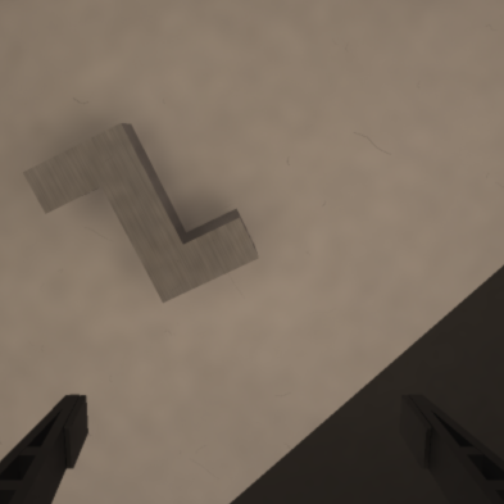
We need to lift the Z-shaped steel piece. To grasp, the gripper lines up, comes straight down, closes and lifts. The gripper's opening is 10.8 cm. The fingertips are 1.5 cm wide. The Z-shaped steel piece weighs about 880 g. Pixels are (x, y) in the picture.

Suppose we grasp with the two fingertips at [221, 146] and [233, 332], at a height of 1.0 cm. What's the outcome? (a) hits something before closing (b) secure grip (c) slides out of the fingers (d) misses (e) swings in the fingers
e
